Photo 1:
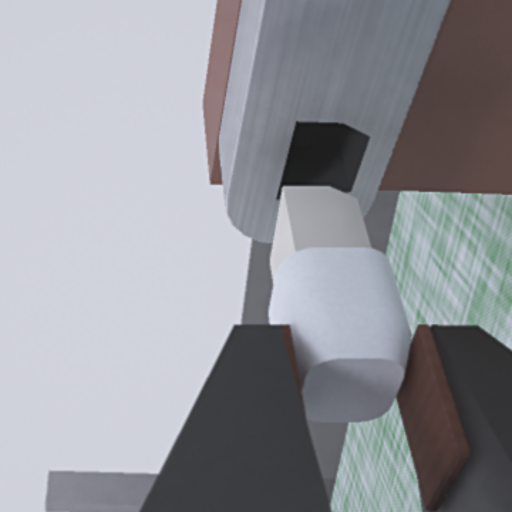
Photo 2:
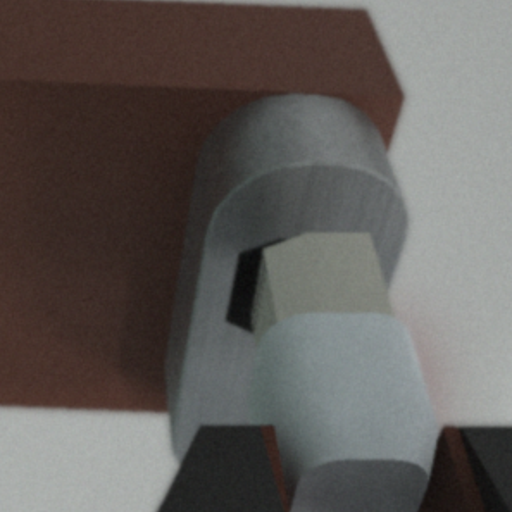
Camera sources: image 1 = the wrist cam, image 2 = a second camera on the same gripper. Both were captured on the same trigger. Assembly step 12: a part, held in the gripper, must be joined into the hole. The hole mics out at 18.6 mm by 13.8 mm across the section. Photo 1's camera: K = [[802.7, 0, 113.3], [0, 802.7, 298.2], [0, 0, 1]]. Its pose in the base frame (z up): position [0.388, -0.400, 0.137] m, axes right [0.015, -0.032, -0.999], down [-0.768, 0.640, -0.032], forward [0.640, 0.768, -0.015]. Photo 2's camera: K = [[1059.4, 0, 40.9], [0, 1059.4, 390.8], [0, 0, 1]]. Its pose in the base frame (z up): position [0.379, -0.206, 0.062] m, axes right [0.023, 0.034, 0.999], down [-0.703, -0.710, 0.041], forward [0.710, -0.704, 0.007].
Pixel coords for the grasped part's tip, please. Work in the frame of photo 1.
(312,224)
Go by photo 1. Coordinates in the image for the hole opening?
(323,163)
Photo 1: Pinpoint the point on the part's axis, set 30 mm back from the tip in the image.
(341,352)
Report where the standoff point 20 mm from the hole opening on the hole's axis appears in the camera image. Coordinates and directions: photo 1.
(341,243)
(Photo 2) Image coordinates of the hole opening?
(278,289)
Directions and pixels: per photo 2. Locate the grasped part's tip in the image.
(306,283)
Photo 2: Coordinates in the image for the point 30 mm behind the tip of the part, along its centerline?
(344,453)
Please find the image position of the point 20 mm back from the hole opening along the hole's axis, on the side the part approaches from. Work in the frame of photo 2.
(298,384)
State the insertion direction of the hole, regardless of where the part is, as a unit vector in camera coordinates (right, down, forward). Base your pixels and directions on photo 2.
[0.02, -0.70, 0.71]
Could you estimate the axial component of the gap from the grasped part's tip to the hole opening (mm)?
8.0 mm
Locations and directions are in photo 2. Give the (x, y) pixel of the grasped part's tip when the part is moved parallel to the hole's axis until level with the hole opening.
(297,248)
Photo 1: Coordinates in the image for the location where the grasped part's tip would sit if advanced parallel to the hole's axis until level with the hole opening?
(306,194)
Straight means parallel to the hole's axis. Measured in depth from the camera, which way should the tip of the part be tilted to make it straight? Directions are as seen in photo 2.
Away from the camera
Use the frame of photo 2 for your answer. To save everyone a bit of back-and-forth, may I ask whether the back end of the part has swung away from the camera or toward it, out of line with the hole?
Away
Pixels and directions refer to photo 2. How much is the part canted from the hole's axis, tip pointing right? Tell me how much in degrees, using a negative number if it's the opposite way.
1
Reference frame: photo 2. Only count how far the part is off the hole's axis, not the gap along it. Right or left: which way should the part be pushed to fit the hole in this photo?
It should be pushed to the left.
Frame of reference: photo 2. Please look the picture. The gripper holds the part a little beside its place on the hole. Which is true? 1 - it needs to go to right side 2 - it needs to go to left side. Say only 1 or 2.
2
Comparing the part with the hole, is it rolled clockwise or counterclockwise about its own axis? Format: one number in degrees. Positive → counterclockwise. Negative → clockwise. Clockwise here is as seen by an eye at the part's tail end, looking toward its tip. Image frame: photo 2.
3
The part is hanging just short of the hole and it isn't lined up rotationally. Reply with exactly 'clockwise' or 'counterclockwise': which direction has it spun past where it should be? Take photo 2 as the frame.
counterclockwise
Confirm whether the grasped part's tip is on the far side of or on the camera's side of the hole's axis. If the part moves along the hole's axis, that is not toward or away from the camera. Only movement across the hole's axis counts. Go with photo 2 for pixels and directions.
Camera's side
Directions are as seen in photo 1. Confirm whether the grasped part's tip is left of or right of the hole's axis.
Left
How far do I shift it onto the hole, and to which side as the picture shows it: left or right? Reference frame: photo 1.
4.0 mm to the right
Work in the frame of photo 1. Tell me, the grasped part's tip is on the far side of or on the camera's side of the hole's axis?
Far side
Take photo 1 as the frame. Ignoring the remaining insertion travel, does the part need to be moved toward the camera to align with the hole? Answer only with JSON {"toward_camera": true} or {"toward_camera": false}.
{"toward_camera": true}
